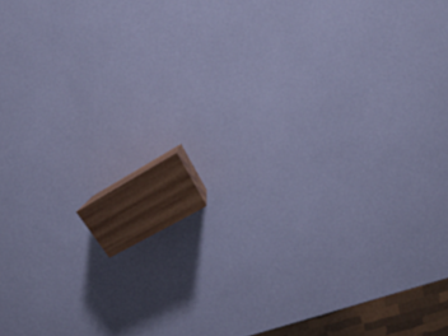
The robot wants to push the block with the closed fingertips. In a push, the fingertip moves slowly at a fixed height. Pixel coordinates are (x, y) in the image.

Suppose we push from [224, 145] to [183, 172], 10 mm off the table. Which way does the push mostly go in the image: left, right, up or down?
left

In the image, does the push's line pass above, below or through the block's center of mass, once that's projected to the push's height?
Through it

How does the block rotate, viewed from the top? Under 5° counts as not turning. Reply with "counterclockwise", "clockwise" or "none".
none
